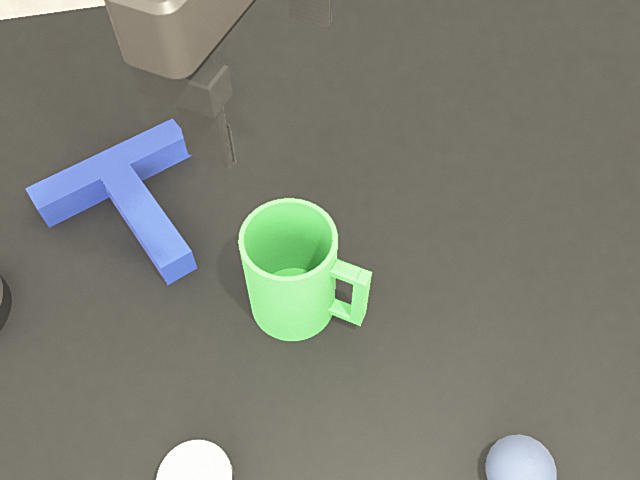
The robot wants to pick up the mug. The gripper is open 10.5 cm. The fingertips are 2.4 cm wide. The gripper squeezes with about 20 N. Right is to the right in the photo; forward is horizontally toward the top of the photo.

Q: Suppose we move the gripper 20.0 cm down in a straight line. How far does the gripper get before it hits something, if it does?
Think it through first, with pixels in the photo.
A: Path of the gripper's tip: [265, 82] to [283, 277]
Height above the table: 24.7 cm to 4.7 cm
Nothing is in the way.
Answer: All the way
